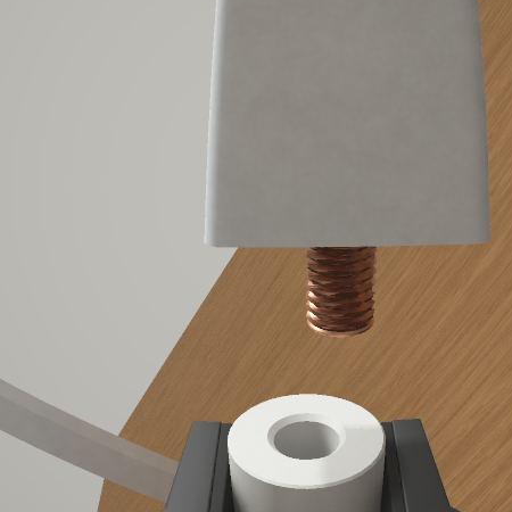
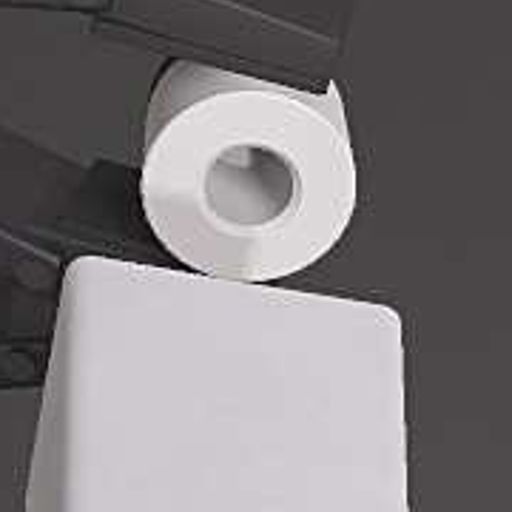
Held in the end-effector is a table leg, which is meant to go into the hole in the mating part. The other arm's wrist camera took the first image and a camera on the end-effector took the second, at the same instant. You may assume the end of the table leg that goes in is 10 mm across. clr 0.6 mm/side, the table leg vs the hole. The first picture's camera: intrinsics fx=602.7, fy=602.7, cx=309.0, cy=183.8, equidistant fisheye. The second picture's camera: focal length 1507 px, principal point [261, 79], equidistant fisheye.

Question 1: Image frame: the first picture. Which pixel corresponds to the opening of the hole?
[306, 435]

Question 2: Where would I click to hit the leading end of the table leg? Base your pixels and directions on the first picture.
[340, 322]

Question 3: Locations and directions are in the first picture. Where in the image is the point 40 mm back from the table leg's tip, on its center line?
[342, 37]

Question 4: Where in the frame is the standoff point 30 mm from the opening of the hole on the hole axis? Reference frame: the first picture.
[304, 271]

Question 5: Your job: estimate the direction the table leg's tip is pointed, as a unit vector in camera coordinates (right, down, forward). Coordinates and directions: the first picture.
[0.01, 0.97, 0.23]

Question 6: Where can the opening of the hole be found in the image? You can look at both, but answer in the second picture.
[248, 191]

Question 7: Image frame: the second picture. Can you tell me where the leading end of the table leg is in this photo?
[206, 324]

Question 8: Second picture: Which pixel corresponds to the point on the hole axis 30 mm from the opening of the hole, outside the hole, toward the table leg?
[255, 324]

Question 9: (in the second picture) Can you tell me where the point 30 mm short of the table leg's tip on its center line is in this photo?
[206, 496]

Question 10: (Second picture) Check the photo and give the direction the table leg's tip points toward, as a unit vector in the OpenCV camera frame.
[-0.03, -0.40, 0.92]

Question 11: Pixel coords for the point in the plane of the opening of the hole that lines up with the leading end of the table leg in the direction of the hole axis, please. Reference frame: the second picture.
[206, 220]

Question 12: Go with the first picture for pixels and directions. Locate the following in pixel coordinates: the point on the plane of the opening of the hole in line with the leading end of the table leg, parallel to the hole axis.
[337, 450]

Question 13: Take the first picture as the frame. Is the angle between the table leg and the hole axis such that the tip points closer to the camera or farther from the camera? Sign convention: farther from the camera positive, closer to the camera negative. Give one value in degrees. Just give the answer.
0

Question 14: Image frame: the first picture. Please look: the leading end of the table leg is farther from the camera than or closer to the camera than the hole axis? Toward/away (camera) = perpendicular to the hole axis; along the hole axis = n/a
closer

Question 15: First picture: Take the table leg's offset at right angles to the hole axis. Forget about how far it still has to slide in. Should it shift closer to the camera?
No

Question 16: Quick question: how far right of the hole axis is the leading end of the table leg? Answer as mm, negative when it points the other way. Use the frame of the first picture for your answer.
5

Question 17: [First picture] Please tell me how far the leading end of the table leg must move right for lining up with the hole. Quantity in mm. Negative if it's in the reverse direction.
-5

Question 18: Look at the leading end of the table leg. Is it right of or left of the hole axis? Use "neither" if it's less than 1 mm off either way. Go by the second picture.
left
